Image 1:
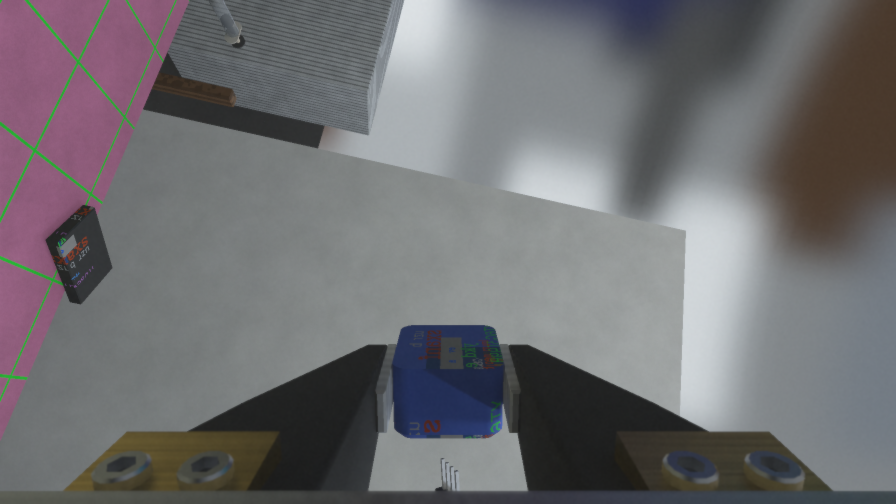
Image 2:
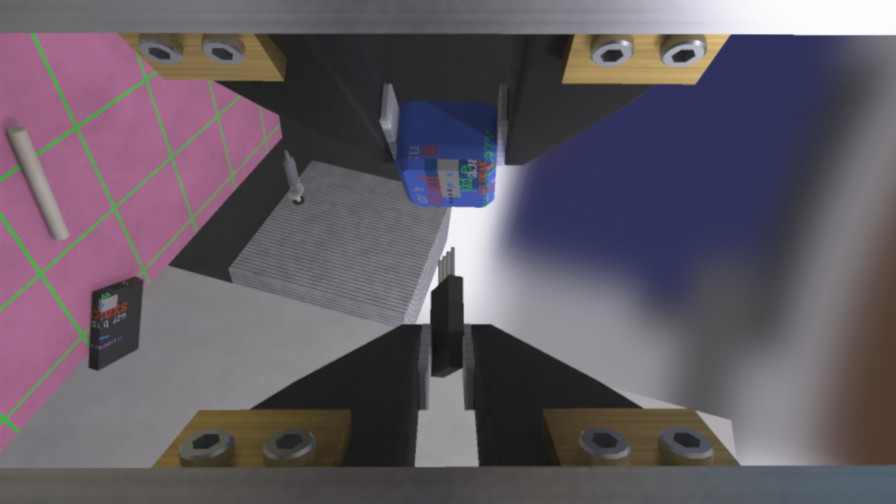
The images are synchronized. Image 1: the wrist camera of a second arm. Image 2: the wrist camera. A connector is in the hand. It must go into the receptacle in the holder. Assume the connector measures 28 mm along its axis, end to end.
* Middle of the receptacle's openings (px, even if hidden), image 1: (449, 403)
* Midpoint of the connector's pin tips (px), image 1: (449, 464)
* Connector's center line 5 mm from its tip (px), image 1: (450, 485)
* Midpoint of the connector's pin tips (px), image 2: (446, 253)
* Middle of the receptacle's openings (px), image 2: (450, 196)
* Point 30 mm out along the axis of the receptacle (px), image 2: (443, 318)
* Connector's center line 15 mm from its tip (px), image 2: (446, 315)
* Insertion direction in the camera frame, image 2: [0.05, -0.96, 0.27]
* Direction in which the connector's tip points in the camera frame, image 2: [0.00, -0.91, 0.42]
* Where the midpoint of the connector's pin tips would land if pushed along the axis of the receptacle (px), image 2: (449, 194)
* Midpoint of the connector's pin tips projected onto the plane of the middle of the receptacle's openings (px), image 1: (449, 406)

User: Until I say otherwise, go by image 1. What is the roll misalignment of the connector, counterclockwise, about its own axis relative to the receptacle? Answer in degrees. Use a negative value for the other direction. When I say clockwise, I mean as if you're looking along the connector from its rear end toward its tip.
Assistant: -25.6

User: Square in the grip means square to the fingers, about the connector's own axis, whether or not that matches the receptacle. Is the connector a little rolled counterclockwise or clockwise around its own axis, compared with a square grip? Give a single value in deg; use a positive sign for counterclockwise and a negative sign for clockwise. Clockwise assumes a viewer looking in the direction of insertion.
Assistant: -22.3

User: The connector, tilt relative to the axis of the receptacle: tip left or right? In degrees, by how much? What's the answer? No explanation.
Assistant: 3.6° left

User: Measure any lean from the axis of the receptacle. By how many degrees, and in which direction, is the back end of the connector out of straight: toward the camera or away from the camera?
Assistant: 9.1°, toward the camera

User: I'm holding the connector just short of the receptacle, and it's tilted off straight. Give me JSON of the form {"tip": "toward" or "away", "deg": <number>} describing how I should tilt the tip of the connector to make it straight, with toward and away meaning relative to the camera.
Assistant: {"tip": "toward", "deg": 9.1}

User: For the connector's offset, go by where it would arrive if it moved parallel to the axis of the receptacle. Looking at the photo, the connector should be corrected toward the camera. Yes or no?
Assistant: No

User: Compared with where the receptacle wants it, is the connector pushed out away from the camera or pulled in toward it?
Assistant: Pulled in
